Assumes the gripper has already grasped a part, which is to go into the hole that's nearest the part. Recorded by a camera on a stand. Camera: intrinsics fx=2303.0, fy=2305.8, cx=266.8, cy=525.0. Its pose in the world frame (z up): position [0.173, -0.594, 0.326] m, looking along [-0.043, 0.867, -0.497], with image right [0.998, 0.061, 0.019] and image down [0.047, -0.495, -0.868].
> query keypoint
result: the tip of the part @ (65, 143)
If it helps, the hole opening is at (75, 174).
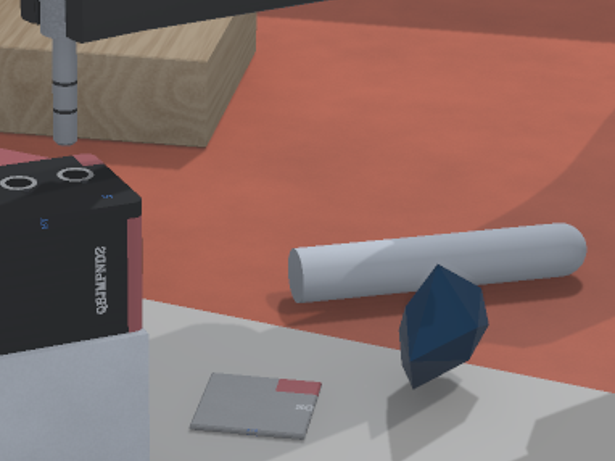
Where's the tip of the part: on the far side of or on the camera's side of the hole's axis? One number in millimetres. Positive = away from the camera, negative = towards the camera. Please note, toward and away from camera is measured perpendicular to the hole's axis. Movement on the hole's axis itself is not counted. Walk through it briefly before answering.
Tip at (65, 143), hole at (75, 174)
Gap along the axis ≈ 8.4 mm
Pushed straight in, it lands at (66, 173)
Its miss has a component of 1.6 px away from the camera
Scale that way ≈ 1.37 px/mm
Offset = 1.6 / 1.37 = 1.2 mm
So: 1.2
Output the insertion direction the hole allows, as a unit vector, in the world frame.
[0.00, 0.00, -1.00]
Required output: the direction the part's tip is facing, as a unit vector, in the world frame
[-0.01, -0.01, -1.00]
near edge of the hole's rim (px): (75, 179)
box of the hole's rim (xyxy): [62, 169, 88, 179]
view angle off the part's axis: 70 degrees
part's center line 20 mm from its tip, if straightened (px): (63, 69)
